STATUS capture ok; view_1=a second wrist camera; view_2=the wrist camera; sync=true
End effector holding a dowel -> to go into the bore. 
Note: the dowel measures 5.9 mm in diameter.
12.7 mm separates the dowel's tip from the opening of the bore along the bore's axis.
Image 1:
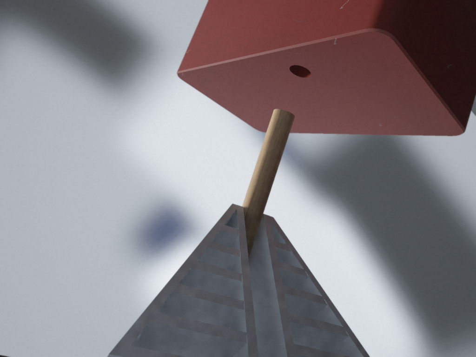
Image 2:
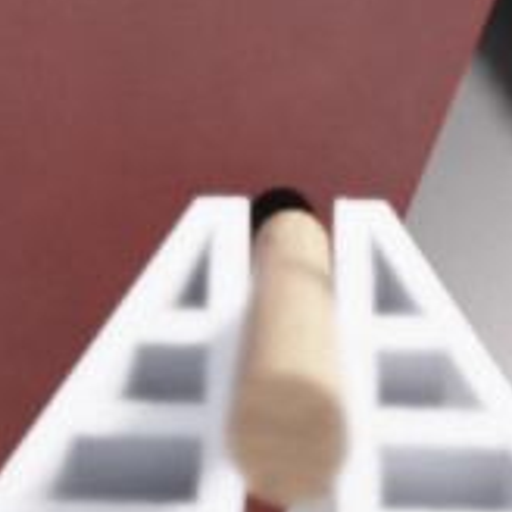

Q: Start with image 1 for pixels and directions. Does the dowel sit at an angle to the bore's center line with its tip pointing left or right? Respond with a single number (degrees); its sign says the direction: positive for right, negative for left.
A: -3
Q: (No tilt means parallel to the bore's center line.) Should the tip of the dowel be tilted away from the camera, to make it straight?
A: Yes
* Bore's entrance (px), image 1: (300, 71)
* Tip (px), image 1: (284, 113)
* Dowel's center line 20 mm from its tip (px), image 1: (260, 184)
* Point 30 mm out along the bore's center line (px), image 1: (261, 173)
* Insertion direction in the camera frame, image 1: [0.36, -0.92, 0.16]
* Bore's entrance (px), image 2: (281, 222)
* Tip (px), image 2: (291, 249)
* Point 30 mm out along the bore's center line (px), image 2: (307, 293)
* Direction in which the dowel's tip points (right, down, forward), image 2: [0.06, 0.14, 0.99]
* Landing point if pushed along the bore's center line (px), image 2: (281, 222)
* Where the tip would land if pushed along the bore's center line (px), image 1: (300, 71)
